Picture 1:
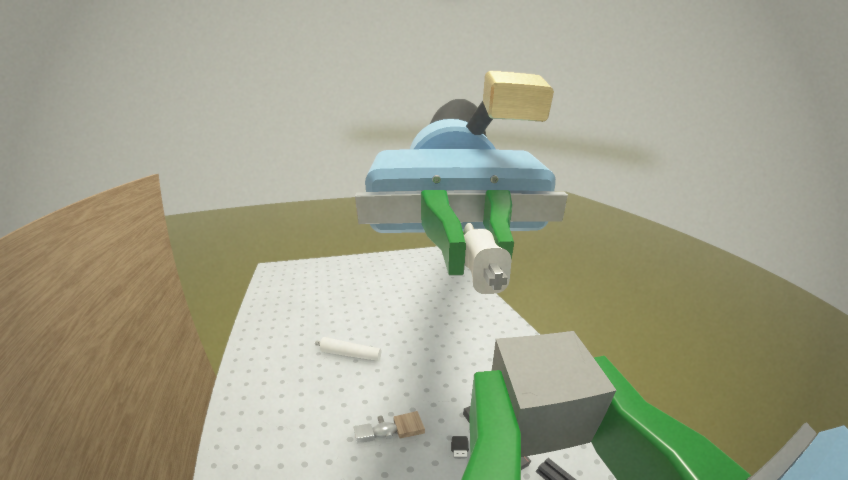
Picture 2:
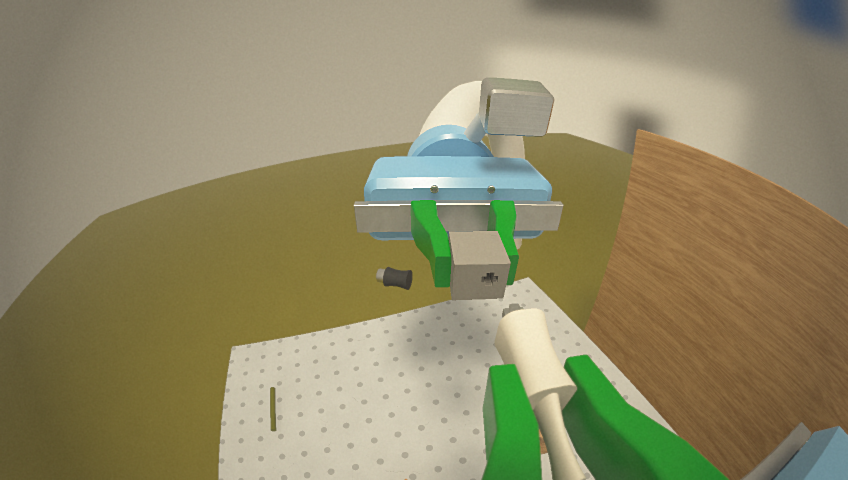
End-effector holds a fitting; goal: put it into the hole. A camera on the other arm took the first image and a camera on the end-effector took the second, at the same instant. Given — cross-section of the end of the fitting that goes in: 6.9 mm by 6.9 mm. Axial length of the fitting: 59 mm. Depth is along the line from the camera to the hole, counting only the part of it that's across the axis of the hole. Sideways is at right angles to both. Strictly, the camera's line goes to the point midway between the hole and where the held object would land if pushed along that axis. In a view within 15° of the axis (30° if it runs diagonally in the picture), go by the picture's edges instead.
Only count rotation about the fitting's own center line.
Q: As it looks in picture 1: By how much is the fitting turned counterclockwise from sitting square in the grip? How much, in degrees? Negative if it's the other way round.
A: 0
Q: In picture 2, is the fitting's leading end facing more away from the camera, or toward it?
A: away
